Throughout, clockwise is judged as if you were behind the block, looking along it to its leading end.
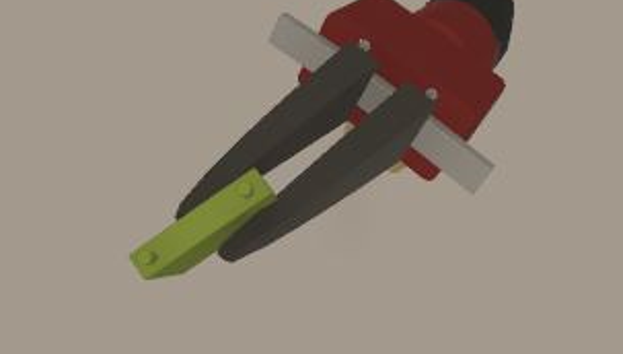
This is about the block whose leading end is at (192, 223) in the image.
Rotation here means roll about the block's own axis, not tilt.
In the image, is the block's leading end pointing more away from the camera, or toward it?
toward
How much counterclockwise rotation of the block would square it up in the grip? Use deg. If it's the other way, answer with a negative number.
-17
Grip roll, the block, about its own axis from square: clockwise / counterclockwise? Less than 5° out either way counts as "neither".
counterclockwise
